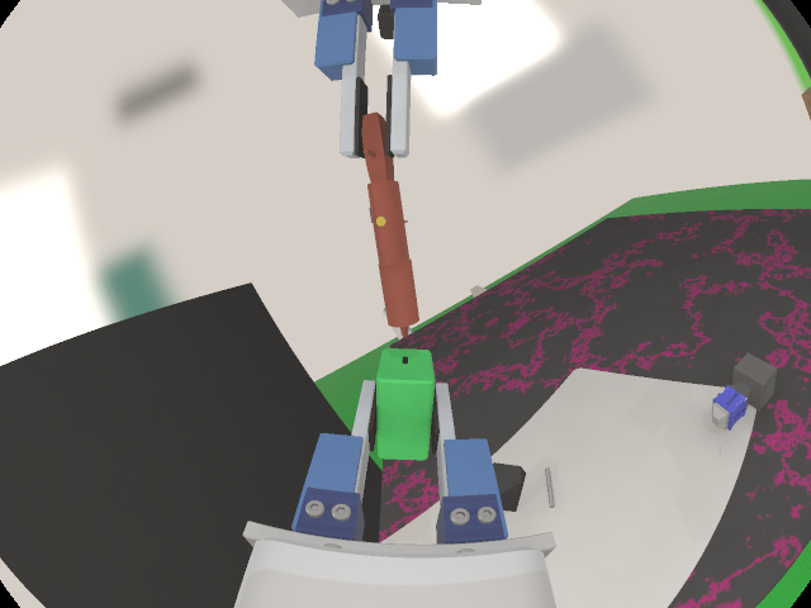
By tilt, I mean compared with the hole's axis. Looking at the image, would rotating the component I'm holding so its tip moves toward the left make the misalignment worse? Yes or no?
No
